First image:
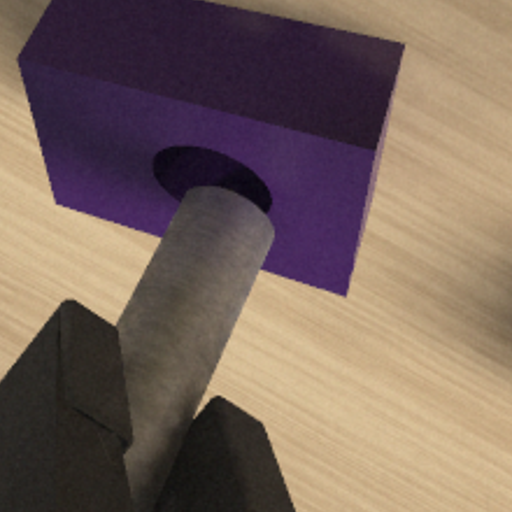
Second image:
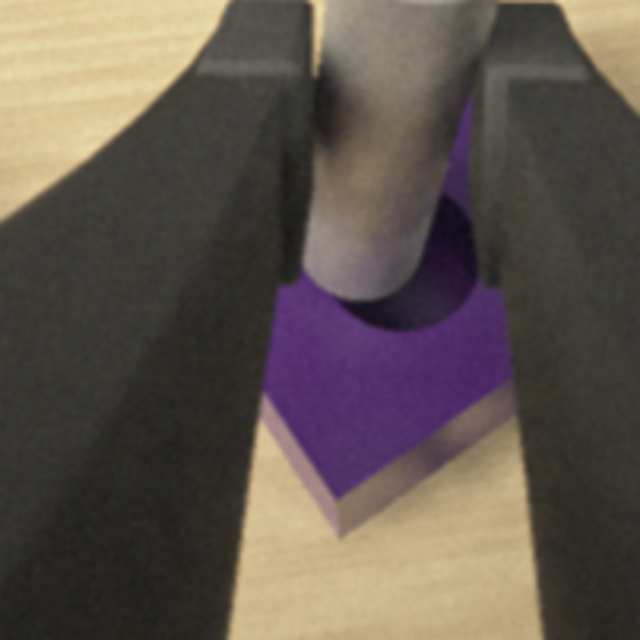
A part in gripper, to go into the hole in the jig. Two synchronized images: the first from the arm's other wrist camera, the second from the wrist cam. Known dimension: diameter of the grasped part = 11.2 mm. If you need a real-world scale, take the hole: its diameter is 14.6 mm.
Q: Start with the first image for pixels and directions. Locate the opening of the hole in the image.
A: (210, 184)
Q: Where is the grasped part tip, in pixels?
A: (229, 214)
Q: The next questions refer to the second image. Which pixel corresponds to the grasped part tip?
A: (358, 242)
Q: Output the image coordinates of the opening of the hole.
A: (401, 254)
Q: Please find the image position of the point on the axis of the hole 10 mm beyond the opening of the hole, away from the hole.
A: (402, 210)
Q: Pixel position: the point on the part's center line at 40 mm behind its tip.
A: (407, 16)
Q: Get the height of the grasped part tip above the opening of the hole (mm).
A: 1.6 mm
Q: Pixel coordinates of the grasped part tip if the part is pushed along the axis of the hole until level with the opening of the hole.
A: (359, 249)
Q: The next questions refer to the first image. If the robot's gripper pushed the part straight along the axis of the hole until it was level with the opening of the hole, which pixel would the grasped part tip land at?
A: (233, 203)
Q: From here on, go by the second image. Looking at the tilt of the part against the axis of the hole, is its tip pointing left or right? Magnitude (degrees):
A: Left, 5.4°
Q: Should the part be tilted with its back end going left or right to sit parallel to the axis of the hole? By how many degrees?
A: Left, 5.4°
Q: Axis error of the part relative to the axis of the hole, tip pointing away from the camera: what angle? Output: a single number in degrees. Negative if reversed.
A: 0.2
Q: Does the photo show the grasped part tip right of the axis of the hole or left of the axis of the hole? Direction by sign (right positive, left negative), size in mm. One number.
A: -3.8
